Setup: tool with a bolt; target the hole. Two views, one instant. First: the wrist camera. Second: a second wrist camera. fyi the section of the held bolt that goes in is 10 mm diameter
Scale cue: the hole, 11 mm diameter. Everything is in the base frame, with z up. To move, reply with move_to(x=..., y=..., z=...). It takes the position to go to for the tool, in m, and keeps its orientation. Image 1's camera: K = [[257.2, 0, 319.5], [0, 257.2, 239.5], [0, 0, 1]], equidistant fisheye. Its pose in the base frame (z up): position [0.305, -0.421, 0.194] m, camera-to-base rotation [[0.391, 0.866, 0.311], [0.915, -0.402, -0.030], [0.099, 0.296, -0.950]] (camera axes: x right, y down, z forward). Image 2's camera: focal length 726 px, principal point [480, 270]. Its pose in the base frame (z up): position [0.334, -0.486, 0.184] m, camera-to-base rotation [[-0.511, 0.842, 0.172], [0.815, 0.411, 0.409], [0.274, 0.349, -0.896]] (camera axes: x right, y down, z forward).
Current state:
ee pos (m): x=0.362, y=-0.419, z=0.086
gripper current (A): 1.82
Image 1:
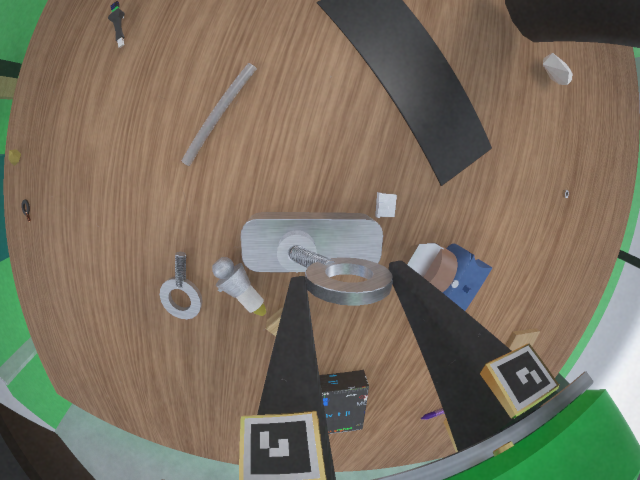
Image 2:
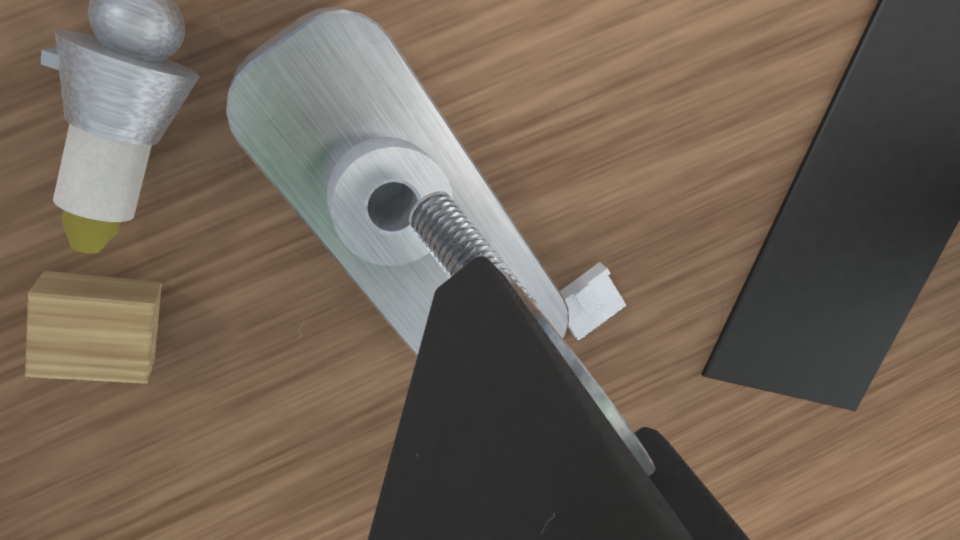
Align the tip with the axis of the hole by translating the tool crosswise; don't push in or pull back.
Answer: move_to(x=0.367, y=-0.421, z=0.086)
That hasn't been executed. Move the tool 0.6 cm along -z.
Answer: move_to(x=0.362, y=-0.419, z=0.080)
